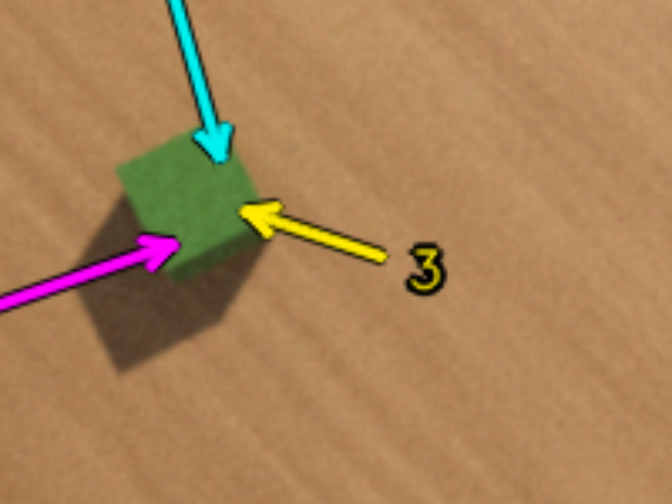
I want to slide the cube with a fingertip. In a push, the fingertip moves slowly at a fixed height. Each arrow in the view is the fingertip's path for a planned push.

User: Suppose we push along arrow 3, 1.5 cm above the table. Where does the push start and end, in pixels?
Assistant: From [381, 256] to [247, 211]

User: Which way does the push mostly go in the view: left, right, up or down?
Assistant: left

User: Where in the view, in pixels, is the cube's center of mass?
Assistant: [196, 201]

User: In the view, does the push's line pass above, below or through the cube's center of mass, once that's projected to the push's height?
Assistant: Through it

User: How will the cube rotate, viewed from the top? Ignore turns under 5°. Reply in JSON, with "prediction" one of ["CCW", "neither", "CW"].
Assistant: {"prediction": "neither"}
